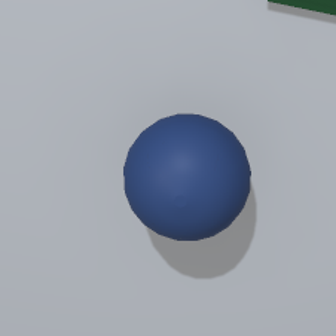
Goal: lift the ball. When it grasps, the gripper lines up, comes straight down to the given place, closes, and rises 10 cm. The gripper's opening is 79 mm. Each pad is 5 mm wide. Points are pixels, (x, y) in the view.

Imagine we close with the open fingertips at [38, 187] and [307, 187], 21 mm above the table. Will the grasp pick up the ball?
Yes
